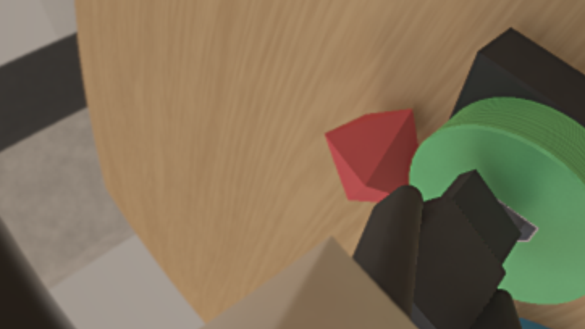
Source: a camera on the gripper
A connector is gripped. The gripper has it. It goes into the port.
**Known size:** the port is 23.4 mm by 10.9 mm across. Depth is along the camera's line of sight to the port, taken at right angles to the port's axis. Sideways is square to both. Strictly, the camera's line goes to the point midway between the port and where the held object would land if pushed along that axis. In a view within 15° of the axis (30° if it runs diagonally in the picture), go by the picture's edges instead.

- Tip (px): [485, 205]
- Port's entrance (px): [496, 214]
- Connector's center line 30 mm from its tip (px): [427, 282]
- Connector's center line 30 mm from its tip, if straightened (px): [420, 277]
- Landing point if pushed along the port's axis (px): [496, 193]
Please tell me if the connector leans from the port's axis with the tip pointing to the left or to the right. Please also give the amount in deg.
Left, 4°
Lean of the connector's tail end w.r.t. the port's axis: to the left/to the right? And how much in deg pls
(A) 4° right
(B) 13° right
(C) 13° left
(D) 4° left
A
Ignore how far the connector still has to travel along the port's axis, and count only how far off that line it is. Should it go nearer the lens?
No
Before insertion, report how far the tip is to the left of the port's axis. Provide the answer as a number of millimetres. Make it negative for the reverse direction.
3.9
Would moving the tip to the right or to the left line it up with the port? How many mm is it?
Right, 3.9 mm
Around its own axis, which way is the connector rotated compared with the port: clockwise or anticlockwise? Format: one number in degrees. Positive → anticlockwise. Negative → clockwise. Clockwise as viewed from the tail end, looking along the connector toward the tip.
-31
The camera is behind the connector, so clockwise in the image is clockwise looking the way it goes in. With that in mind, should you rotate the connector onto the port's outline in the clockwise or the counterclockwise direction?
Rotate it in the counterclockwise direction.
